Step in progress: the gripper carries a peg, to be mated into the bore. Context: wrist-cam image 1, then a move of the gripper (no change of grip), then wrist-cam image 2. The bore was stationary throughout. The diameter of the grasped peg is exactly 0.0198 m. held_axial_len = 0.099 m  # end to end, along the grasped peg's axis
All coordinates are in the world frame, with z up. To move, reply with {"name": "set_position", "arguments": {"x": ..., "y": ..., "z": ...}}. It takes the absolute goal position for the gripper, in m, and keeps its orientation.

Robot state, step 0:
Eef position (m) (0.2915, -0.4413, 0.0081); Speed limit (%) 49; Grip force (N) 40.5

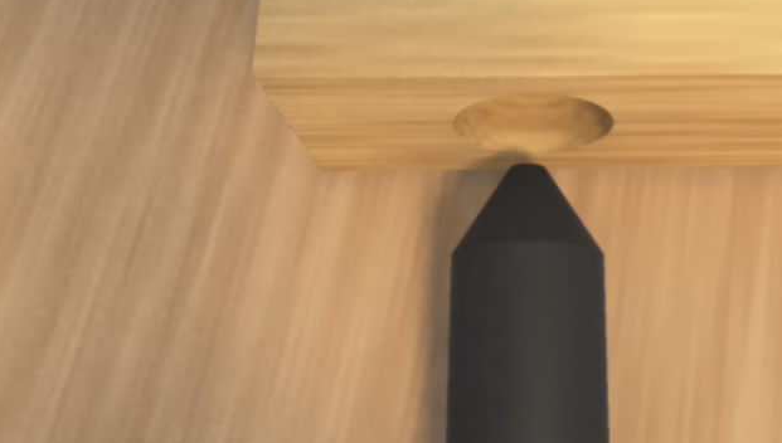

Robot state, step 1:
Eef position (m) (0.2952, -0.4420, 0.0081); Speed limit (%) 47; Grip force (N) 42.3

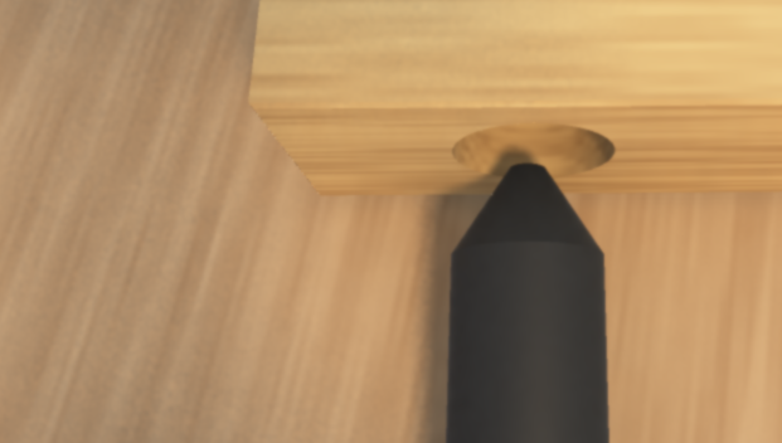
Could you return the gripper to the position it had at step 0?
{"name": "set_position", "arguments": {"x": 0.2915, "y": -0.4413, "z": 0.0081}}
